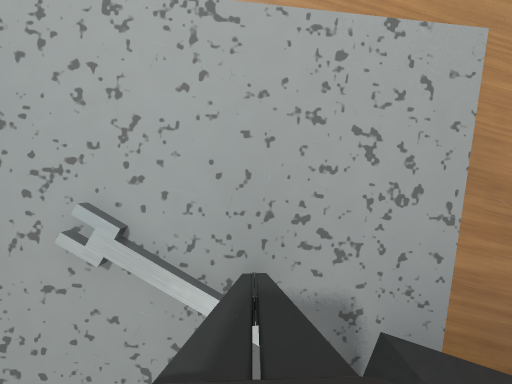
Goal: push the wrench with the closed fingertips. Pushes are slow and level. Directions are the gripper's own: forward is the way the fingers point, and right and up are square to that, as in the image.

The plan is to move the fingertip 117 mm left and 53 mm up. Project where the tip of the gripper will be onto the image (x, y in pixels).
(71, 209)

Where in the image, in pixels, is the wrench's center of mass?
(168, 278)

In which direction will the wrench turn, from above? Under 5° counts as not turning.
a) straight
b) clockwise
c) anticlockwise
c
